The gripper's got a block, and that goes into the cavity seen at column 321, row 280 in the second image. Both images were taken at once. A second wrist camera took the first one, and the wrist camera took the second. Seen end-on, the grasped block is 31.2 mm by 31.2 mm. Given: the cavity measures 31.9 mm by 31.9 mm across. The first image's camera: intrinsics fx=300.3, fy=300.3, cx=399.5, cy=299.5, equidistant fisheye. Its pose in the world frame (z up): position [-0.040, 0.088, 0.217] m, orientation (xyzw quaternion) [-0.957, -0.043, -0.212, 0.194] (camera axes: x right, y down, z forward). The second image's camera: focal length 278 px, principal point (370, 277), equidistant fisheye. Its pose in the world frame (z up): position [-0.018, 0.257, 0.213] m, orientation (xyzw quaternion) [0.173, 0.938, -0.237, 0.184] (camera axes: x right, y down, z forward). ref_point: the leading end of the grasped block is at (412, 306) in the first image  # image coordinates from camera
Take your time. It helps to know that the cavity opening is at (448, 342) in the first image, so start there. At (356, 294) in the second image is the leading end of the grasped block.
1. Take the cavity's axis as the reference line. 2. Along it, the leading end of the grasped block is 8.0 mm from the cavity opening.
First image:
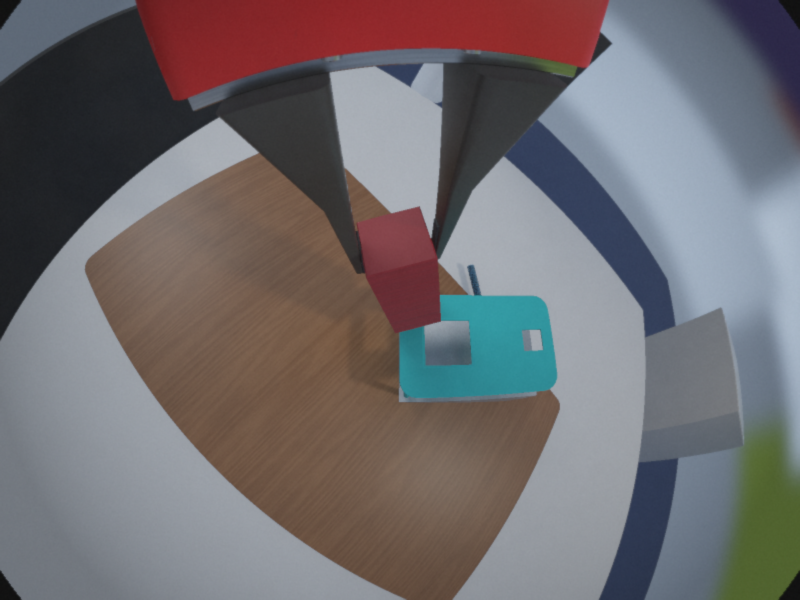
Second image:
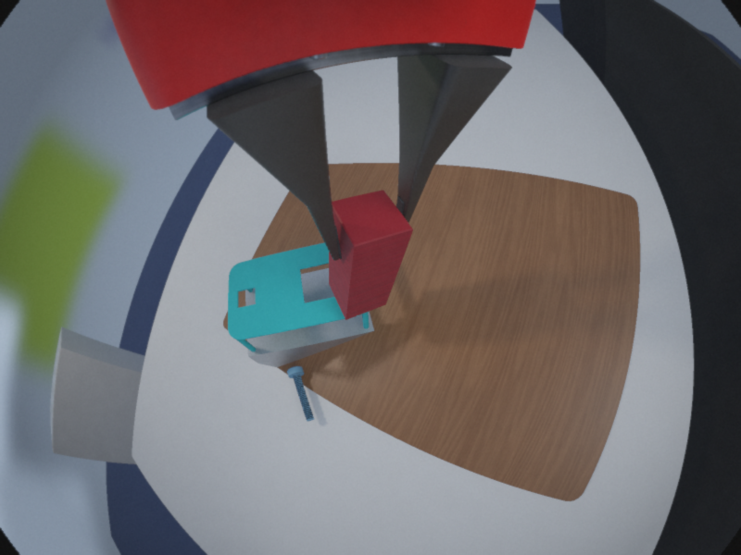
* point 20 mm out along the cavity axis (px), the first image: (453, 333)
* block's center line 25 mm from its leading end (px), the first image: (408, 291)
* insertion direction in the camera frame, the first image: [0.00, 0.39, 0.92]
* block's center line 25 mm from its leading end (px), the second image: (360, 275)
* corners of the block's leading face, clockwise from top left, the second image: (330, 284), (366, 272), (384, 304), (346, 319)
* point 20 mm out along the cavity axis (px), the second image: (316, 266)
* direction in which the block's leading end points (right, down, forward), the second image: [-0.12, 0.54, 0.83]
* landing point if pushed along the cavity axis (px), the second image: (357, 299)
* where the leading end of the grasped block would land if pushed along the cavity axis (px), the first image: (412, 310)
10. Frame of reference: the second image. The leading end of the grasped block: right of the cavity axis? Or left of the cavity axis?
right
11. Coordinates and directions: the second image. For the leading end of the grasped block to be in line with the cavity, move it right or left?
left
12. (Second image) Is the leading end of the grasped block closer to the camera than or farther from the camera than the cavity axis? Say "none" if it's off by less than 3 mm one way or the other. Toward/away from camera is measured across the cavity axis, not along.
closer
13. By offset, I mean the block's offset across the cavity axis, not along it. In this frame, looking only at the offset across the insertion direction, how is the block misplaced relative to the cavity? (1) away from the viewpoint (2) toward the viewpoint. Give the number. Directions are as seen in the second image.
2
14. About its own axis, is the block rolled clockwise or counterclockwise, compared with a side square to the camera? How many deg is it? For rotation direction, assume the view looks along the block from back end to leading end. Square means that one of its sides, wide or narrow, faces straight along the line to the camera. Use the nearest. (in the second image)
32.8 degrees counterclockwise
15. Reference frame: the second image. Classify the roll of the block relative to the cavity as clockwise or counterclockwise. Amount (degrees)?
12.3 degrees counterclockwise
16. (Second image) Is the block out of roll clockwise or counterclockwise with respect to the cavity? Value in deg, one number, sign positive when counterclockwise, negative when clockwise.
12.3
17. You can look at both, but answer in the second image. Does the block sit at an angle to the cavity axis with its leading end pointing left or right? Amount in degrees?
8.1 degrees left
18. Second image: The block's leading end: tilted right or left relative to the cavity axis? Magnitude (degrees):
8.1 degrees left
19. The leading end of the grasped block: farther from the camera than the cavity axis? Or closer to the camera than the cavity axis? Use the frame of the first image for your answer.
farther
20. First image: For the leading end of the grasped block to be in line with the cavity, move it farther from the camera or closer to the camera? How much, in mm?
14.3 mm closer
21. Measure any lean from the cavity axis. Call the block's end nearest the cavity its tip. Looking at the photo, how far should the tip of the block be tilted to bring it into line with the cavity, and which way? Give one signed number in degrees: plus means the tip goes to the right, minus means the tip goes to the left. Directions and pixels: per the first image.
-7.9°
